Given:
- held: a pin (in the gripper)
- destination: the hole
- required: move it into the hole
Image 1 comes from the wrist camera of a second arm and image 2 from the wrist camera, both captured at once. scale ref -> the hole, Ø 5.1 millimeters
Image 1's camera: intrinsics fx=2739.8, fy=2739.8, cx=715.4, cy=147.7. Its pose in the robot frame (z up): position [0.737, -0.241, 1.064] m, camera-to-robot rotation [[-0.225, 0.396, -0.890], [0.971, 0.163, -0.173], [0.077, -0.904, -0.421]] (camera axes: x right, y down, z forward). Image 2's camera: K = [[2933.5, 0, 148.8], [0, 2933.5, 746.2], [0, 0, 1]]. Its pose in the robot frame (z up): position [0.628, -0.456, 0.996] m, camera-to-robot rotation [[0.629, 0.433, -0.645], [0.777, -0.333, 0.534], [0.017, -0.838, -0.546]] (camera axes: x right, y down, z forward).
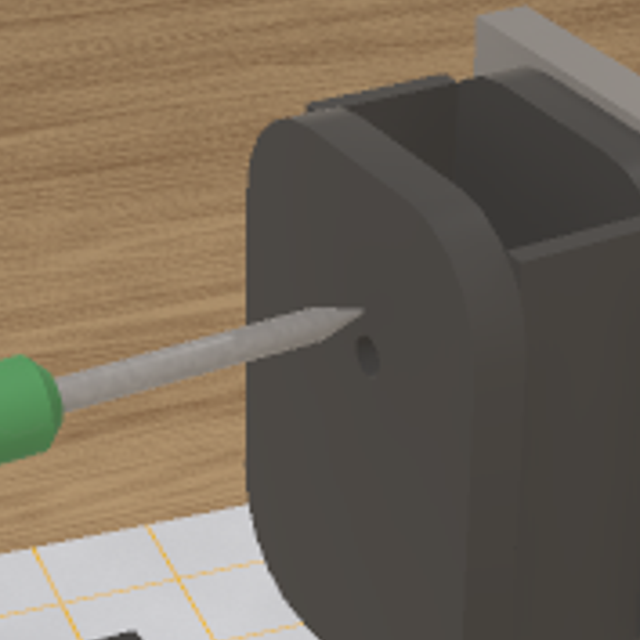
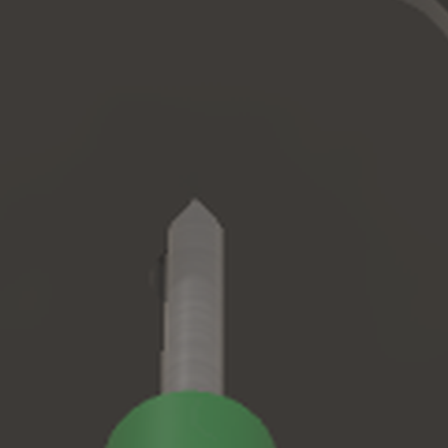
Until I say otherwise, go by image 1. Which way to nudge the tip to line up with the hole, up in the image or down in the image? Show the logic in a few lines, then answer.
Tip at (362, 311), hole at (367, 355)
Gap along the axis ≈ 1.2 mm
Pushed straight in, it lands at (371, 309)
Its miss has a component of 44.1 px up in the image
Scale that way ≈ 8.84 px/mm
Offset = 44.1 / 8.84 = 5.0 mm
So: down

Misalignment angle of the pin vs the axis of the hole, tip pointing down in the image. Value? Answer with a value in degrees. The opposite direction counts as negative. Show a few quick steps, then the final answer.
Tip at (362, 311)
30 mm back along its center line: (115, 380)
If it were straight, that would be at (116, 377)
The difference has a component of 2.0 px down in the image
At about 9.42 px/mm, that's 2.0 / 9.42 = 0.2 mm
Its rear end leans asin(0.2 / 30) = 0° that way
So: 0

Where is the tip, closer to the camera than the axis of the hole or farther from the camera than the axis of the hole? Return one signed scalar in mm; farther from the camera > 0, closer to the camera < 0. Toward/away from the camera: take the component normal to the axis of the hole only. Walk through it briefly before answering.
Image 1: tip at (362, 311), hole at (367, 355)
Image 2: tip at (195, 203), hole at (186, 278)
Let g be the gap along the axis, d the offset away from image 1's camera, and s the offset downward in image 1
s ≈ -5.0 mm
In image 1 it looks -0.7 mm out along the axis: 0.89 g + 0.45 d = -0.7
In image 2 it looks 0.6 mm across the axis (right is positive): -0.85 d + 0.53 s = 0.6
Solving: g = 1.1 mm, d = -3.8 mm
So: -3.8
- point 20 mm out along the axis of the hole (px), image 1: (209, 400)
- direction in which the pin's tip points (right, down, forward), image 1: [0.80, -0.21, 0.56]
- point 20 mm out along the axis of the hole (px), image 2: (185, 401)
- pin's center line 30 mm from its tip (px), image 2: (192, 396)
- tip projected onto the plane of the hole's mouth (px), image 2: (195, 196)

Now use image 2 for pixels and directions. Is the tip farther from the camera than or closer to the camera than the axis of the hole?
closer
